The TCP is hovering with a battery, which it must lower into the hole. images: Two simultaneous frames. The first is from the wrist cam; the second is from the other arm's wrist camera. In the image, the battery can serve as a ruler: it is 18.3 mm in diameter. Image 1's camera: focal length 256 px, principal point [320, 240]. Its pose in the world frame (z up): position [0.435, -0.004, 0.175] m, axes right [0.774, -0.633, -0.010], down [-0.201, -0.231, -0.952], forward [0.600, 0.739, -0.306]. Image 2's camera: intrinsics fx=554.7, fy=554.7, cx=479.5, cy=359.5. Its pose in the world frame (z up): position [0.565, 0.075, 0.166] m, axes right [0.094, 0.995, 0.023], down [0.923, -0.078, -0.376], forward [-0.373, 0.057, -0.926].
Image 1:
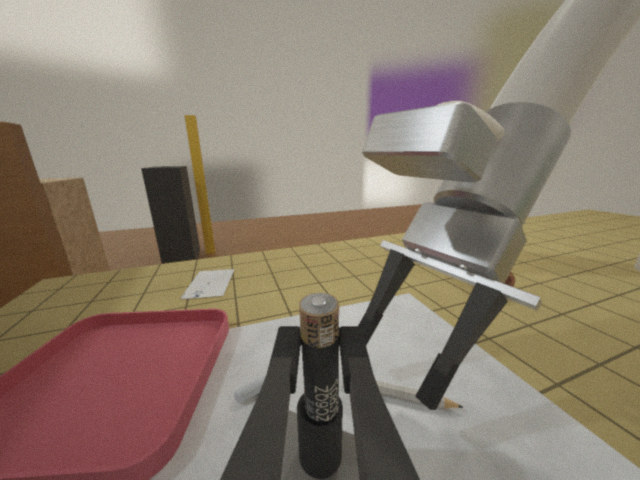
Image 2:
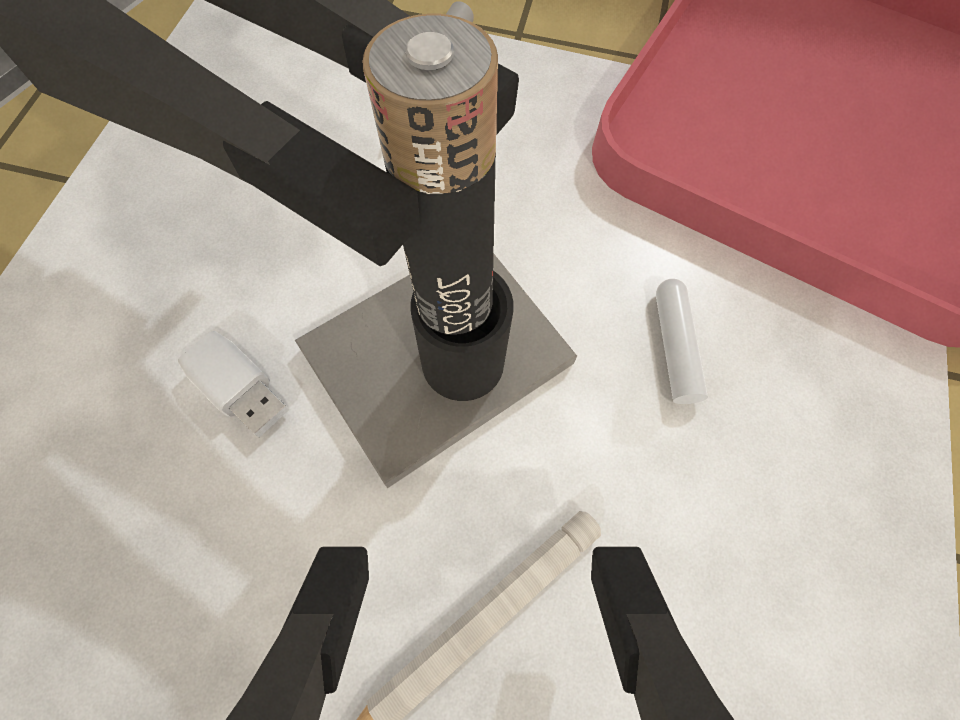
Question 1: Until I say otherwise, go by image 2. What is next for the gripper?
Swing the battery's rear end 2.3 deg nearer to the camera, pivoting on its lower end. Move the battery 1.8 mm to the right. Then slide it straight in.
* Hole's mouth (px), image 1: [319, 406]
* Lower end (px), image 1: [322, 405]
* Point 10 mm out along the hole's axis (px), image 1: [319, 392]
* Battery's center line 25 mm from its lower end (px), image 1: [321, 370]
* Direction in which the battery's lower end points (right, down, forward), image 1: [0.02, 0.94, 0.35]
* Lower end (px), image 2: [454, 301]
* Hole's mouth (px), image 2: [462, 305]
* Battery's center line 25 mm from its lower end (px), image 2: [448, 237]
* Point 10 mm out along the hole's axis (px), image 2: [461, 284]
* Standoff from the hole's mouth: 2.6 mm
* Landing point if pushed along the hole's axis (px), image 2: [454, 306]
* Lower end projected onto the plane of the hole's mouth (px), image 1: [322, 408]

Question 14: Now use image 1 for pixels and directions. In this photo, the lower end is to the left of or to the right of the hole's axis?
Right

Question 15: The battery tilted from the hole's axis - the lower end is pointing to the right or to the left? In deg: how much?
Right, 0.9 deg

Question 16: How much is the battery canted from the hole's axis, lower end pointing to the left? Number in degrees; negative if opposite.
-0.9

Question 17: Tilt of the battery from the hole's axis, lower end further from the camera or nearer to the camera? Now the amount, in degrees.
Further, 2.8 deg
